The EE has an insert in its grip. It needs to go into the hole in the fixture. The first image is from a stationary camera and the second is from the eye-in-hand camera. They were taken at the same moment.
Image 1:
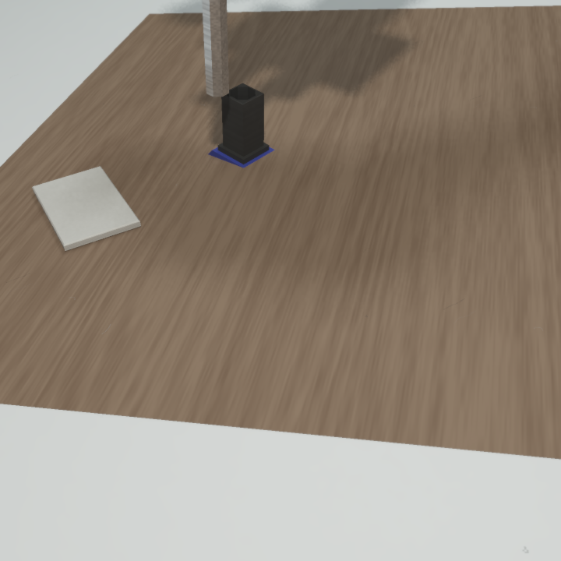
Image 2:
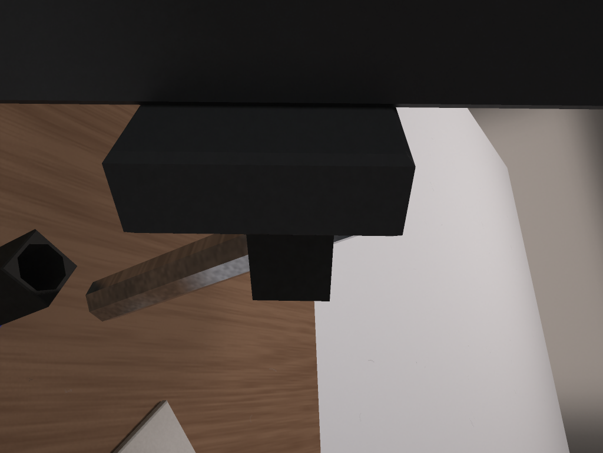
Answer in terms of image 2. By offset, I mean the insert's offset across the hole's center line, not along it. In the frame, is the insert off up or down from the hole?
down
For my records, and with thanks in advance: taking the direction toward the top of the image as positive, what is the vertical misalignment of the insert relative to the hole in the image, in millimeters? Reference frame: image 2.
-14.6 mm
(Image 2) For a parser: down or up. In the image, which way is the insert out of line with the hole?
down
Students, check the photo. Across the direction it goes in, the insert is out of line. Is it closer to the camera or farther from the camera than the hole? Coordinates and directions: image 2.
Farther
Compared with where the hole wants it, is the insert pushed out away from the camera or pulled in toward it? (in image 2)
Pushed out
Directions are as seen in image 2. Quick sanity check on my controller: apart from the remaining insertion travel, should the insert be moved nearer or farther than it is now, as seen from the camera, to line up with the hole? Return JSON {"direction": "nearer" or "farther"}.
{"direction": "nearer"}
